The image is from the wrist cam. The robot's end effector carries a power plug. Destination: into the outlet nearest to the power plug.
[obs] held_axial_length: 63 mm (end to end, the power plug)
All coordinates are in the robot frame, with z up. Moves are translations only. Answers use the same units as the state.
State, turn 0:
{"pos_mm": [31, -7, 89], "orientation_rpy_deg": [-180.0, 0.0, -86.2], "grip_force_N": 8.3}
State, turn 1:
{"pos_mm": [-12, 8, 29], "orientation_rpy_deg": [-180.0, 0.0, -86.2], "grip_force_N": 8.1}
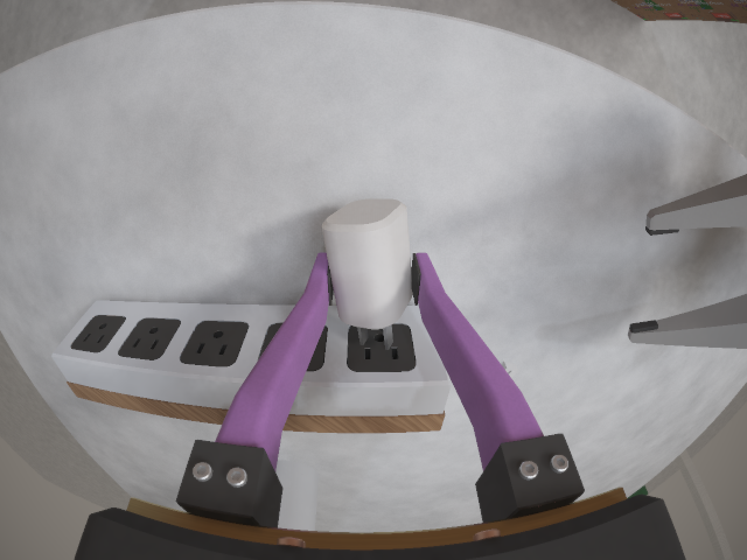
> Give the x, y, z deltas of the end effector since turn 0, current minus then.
[-43, 15, -60]

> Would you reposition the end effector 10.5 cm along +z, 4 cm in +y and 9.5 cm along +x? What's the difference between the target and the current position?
[95, 40, 105]
